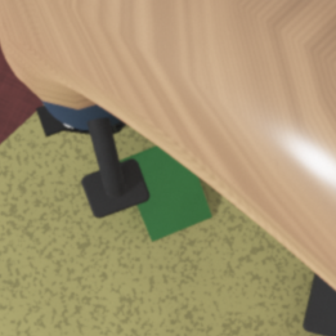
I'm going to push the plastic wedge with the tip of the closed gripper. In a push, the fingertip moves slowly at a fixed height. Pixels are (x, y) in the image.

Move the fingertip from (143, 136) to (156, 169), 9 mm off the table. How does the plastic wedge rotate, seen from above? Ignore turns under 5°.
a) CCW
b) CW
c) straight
c
